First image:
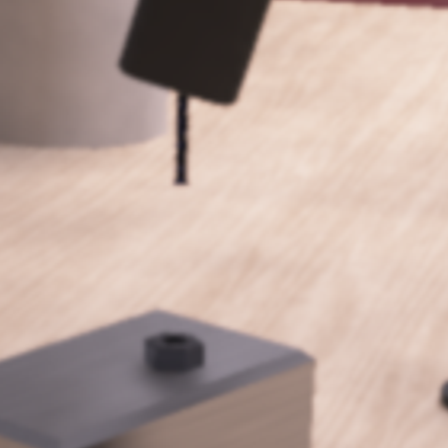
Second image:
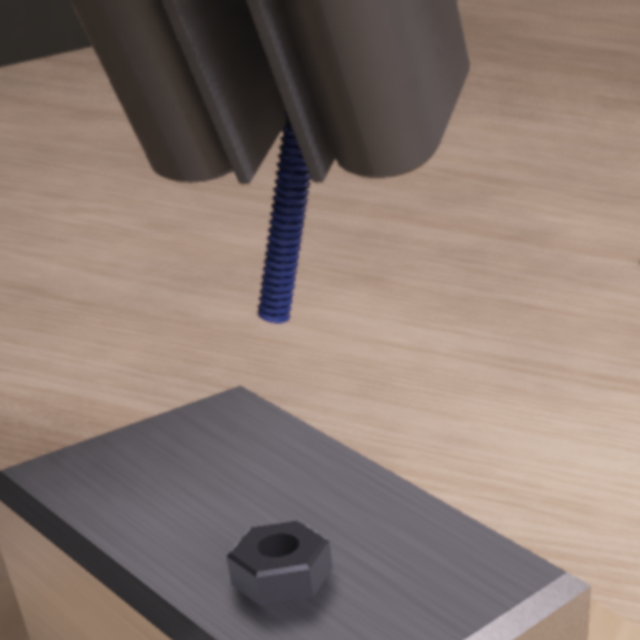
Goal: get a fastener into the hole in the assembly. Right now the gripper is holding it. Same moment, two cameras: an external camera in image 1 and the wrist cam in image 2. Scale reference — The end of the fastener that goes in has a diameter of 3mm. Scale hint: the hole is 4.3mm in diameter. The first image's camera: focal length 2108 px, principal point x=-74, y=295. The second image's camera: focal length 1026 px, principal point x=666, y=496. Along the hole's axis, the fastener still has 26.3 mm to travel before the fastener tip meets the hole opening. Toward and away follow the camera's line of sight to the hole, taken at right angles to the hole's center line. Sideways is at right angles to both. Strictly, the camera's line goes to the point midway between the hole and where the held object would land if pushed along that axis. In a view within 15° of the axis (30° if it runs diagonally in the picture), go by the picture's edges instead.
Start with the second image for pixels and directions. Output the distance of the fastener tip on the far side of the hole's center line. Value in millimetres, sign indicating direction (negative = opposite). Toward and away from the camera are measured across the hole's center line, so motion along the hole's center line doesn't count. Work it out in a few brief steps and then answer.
The second image: tip at x=273, y=317, hole at x=278, y=545
The first image: tip at x=181, y=185, hole at x=174, y=340
Let g be the gap along the axis, d the offset away from the second image's camera, and s the offset to the right in the second image
s ≈ 2.4 mm
In the second image it looks 20.9 mm out along the axis: 0.82 g + 0.58 d - 0.01 s = 20.9
In the first image it looks 0.1 mm across the axis (right is positive): -0.94 d - 0.34 s = 0.1
Solving: g = 26.2 mm, d = -1.0 mm
Final answer: -1.0
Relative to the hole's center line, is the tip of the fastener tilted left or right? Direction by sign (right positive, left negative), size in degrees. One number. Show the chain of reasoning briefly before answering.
Tip at x=273, y=317
10 mm back along its center line: x=287, y=214
If it were straight, that would be at x=259, y=210
The difference has a component of 27.6 px right
At about 12.22 px/mm, that's 27.6 / 12.22 = 2.3 mm
Its top leans asin(2.3 / 10) = 13° that way, so its tip points left
Final answer: -13
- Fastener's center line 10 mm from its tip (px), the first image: x=182, y=125
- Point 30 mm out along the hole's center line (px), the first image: x=180, y=167
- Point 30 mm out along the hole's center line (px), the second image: x=238, y=276
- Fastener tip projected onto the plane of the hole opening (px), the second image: x=303, y=547
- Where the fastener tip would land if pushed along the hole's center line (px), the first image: x=175, y=335
